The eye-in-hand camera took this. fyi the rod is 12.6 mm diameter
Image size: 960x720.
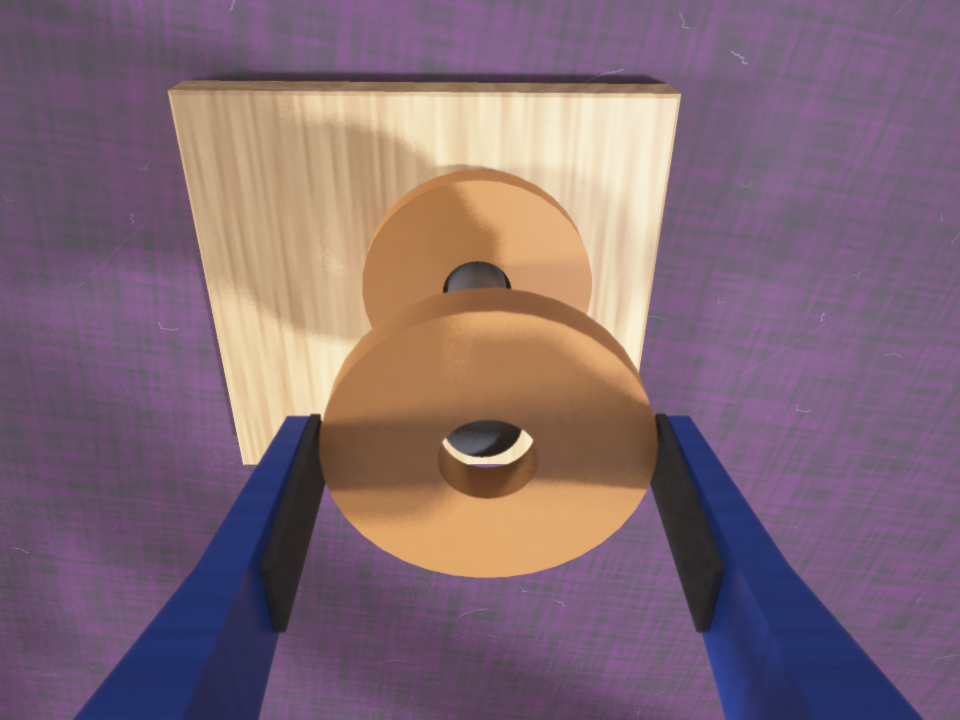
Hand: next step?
It's lined up and straight, so guide it straight on.
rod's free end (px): (482, 426)
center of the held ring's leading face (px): (487, 430)
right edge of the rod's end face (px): (522, 424)
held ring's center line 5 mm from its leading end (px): (487, 450)
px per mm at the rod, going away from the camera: 5.1
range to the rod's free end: 11.4 cm
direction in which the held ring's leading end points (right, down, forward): [0.00, -0.52, 0.86]
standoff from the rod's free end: 1.6 mm
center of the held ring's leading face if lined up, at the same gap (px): (482, 432)
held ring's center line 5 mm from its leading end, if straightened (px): (488, 450)
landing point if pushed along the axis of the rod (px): (487, 424)
